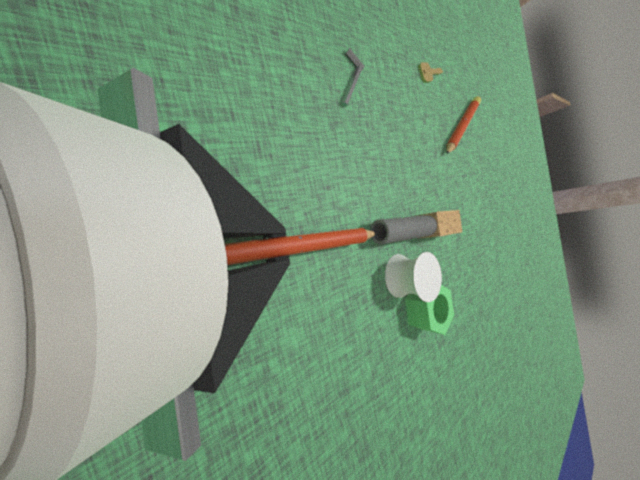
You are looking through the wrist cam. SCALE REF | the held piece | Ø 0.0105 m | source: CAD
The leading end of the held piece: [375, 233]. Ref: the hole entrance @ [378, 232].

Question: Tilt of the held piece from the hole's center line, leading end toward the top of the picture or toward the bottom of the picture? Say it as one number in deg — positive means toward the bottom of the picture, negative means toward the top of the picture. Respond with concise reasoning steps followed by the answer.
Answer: Leading end at [375, 233]
50 mm back along its center line: [322, 240]
If it were straight, that would be at [322, 240]
The difference has a component of 0.2 px toward the bottom of the picture
At about 1.59 px/mm, that's 0.2 / 1.59 = 0.1 mm
Its tail end leans asin(0.1 / 50) = 0° that way
Final answer: 0
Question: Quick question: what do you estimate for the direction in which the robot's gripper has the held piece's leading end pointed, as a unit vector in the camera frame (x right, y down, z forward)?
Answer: [0.80, -0.11, 0.59]
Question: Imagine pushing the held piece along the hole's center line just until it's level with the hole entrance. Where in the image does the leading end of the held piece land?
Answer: [377, 233]
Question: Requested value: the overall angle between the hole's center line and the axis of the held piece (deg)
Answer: 0
